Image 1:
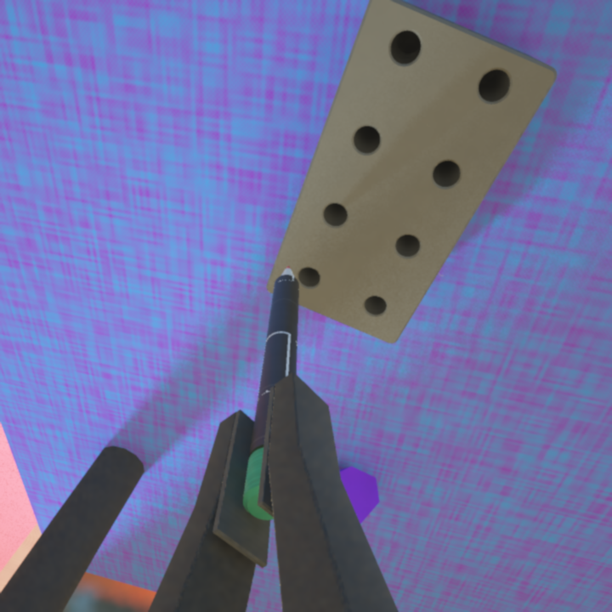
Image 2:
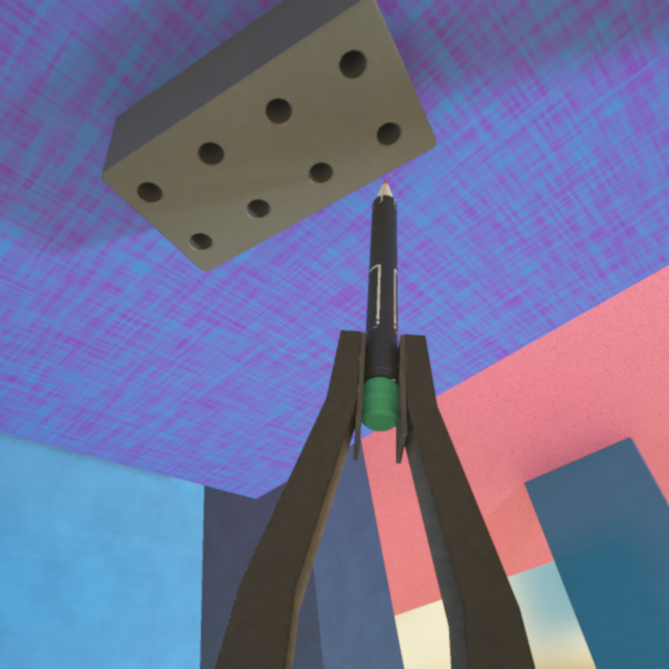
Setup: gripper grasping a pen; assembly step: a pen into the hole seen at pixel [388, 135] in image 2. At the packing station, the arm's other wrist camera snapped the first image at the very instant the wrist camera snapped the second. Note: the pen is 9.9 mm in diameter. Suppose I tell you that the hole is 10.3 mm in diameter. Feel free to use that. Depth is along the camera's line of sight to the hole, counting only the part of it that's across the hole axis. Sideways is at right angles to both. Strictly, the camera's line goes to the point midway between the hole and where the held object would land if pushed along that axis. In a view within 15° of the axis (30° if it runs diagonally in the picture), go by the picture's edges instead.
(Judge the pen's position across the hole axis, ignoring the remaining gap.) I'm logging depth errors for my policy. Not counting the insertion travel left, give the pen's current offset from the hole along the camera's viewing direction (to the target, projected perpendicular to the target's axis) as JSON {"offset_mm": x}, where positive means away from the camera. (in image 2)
{"offset_mm": 10.8}
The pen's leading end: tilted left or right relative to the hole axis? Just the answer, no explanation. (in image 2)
Right
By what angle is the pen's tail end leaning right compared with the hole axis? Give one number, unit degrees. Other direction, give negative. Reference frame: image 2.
-10
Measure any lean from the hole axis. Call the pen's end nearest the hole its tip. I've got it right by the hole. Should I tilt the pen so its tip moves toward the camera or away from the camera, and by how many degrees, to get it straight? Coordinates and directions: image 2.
Tip toward the camera, 9°
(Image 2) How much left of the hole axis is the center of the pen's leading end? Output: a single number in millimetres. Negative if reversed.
7.9
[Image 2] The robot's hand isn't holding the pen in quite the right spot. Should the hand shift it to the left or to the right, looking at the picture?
It should shift it to the right.
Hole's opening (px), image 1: [308, 277]
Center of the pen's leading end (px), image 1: [288, 266]
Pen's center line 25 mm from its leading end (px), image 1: [286, 292]
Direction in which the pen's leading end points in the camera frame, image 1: [0.00, -0.46, 0.89]
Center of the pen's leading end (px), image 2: [385, 180]
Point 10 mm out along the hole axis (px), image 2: [393, 147]
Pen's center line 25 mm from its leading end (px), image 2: [384, 213]
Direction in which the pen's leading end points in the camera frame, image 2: [0.08, -0.72, 0.69]
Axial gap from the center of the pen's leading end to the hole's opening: 13.4 mm
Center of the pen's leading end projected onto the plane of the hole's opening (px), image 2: [379, 163]
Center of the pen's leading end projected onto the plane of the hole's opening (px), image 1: [295, 253]
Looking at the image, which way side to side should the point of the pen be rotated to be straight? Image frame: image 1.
Right
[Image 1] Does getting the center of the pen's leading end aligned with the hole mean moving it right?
Yes
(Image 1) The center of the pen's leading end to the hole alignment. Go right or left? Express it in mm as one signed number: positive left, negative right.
-10.3
